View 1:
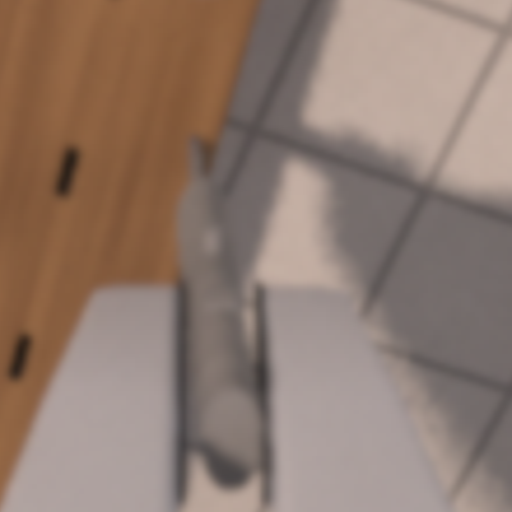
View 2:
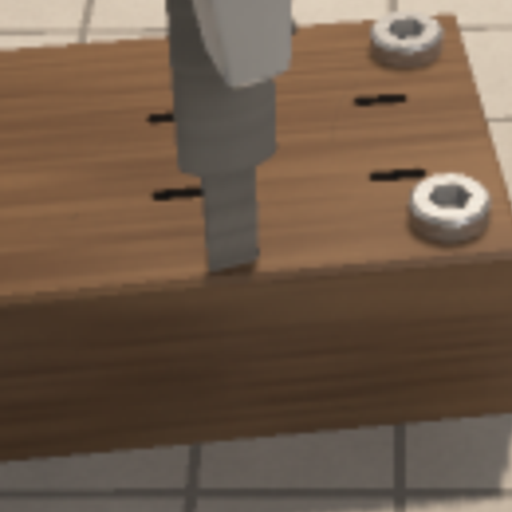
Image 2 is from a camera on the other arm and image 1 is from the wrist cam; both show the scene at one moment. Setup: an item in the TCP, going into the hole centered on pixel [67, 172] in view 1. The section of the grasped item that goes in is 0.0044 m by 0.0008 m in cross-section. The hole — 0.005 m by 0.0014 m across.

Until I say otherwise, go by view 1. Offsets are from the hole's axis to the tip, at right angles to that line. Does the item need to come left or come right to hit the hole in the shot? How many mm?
Left, 10.3 mm

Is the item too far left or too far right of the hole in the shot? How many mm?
Right, 10.3 mm

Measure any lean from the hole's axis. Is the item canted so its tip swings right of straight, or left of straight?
Left

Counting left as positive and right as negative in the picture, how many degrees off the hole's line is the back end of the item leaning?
-2°

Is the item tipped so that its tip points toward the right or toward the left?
Its tip points toward the left.

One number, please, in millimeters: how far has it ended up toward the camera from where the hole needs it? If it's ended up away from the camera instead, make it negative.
+1.5 mm

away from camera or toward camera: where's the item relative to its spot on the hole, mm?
toward camera, 1.5 mm

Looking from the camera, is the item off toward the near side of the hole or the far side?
Near side

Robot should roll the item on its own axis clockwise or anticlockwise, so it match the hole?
clockwise

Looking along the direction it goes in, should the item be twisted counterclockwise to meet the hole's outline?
No.

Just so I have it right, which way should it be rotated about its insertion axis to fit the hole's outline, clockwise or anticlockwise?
Clockwise
